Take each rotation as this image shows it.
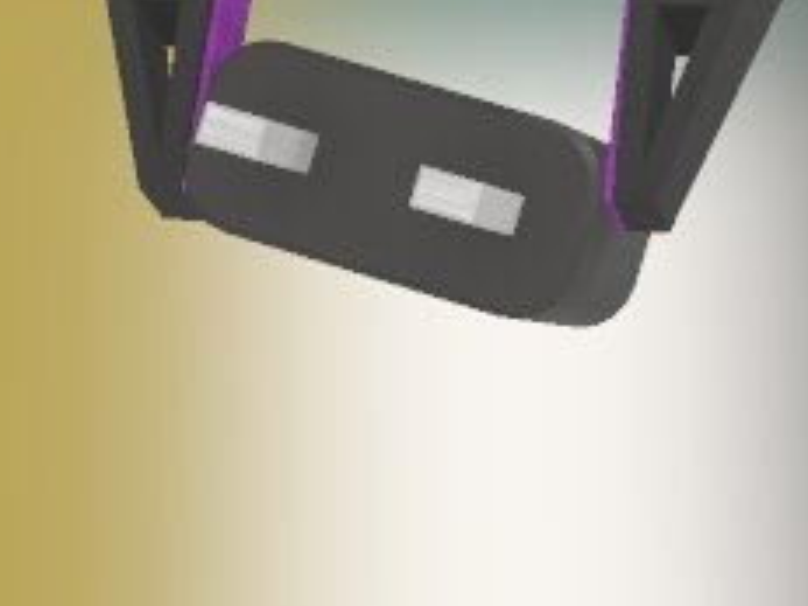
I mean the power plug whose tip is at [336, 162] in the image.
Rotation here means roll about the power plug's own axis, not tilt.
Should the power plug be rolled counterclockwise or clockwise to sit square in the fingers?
counterclockwise

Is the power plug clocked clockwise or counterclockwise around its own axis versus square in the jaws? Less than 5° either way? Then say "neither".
clockwise
